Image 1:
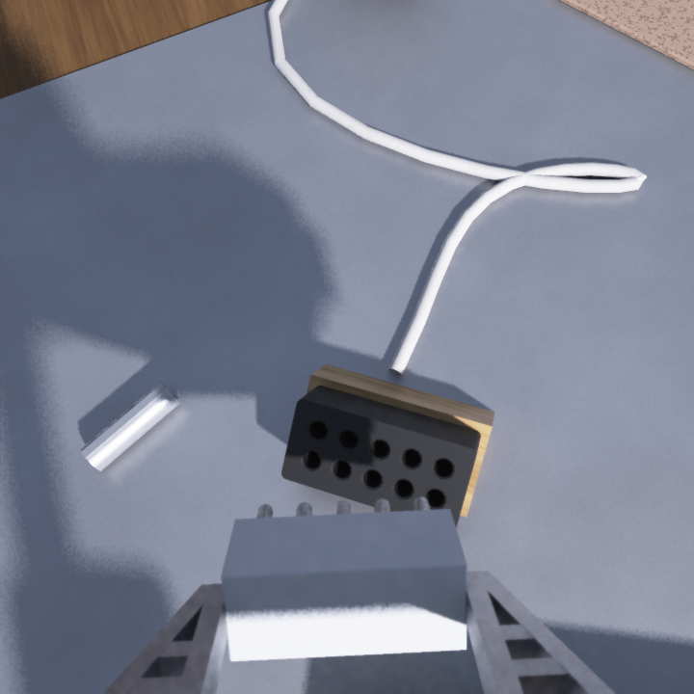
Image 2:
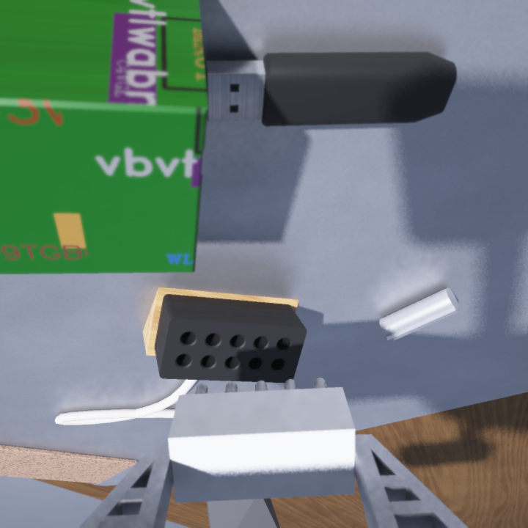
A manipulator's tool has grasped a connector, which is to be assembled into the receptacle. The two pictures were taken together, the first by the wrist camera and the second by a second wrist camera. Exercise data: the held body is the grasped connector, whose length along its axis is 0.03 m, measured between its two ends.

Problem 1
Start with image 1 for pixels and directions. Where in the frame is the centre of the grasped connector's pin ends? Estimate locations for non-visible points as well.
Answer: (344, 524)
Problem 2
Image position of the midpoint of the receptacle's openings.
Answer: (375, 464)
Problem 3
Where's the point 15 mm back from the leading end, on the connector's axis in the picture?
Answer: (345, 565)
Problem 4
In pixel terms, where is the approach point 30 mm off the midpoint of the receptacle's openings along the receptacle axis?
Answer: (346, 509)
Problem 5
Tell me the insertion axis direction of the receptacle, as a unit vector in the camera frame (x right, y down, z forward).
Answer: [0.23, -0.16, 0.96]
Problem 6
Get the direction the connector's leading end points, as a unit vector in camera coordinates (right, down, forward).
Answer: [-0.02, -0.29, 0.96]
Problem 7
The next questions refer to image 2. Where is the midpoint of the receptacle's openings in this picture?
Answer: (235, 352)
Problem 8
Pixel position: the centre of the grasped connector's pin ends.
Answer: (261, 398)
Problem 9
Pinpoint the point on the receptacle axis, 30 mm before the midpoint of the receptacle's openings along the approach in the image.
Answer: (259, 411)
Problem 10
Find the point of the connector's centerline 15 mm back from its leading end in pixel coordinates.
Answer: (262, 430)
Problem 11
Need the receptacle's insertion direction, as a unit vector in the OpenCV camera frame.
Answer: [-0.28, -0.40, 0.87]
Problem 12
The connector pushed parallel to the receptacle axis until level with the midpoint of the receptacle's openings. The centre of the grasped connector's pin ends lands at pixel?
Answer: (237, 342)
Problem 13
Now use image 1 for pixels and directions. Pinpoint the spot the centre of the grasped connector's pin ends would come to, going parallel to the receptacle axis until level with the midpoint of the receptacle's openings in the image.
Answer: (372, 478)
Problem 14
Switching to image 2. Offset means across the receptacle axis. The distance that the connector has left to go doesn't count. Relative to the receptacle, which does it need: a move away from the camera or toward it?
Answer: away
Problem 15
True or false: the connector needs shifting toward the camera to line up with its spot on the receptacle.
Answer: False
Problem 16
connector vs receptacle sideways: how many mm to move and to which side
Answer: 1.8 mm, left
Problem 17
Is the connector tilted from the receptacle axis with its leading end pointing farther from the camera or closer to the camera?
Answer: Farther
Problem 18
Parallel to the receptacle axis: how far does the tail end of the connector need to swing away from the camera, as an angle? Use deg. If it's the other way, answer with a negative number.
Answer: +12
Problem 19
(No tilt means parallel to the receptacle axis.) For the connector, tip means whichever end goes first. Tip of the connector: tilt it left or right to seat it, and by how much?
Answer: Left by 11°
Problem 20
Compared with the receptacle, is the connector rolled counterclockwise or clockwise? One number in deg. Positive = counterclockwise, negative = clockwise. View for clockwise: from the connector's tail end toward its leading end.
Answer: +15
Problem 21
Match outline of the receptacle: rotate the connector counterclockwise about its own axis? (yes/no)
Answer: No
